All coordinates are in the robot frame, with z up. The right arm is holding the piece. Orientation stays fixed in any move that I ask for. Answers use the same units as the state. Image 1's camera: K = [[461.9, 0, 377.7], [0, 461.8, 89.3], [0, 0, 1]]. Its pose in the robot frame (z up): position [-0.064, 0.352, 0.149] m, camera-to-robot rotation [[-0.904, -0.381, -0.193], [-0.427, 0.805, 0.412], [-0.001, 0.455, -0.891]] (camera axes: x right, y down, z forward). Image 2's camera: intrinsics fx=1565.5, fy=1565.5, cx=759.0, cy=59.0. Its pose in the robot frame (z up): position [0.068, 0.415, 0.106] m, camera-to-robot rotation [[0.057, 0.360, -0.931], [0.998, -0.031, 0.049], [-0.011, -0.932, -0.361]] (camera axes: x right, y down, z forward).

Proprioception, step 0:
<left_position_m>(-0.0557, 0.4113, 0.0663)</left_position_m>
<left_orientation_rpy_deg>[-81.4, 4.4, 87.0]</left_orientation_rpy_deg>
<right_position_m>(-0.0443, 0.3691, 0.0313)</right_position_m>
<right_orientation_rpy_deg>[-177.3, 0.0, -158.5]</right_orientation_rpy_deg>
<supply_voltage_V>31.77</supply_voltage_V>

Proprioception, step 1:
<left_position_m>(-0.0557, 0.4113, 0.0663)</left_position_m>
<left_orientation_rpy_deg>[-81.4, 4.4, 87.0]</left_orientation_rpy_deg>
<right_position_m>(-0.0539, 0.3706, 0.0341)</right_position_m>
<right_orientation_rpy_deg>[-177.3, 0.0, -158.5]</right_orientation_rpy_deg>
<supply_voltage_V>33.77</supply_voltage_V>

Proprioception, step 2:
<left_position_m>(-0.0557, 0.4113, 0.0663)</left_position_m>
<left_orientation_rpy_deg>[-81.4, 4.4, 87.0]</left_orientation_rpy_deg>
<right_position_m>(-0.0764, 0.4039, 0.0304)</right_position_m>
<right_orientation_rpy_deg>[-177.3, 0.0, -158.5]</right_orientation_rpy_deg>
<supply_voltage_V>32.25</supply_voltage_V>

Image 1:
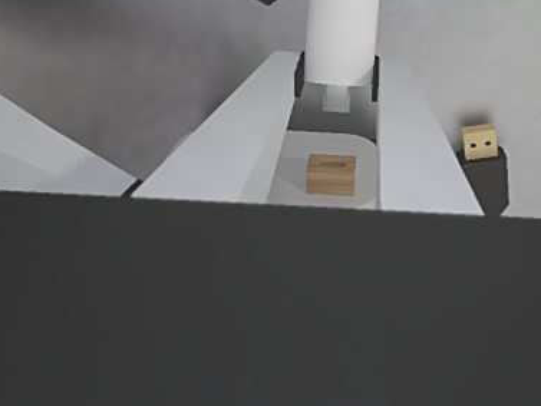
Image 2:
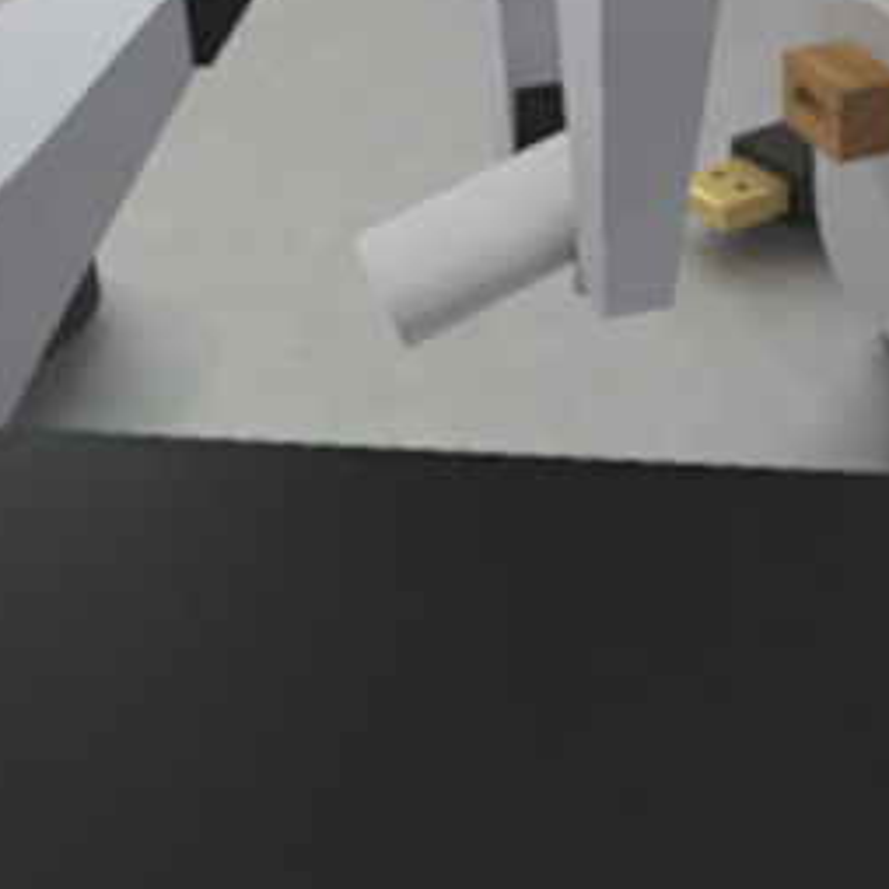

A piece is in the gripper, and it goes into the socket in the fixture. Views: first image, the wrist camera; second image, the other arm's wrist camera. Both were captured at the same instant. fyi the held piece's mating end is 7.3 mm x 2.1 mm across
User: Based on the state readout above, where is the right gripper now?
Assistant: (-0.0764, 0.4039, 0.0304)

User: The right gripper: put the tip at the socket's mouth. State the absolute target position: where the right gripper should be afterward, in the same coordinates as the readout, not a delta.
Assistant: (-0.0818, 0.4193, 0.0319)

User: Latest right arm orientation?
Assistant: [-177.3, 0.0, -158.5]

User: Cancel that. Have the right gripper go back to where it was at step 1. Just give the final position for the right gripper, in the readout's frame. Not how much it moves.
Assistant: (-0.0539, 0.3706, 0.0341)
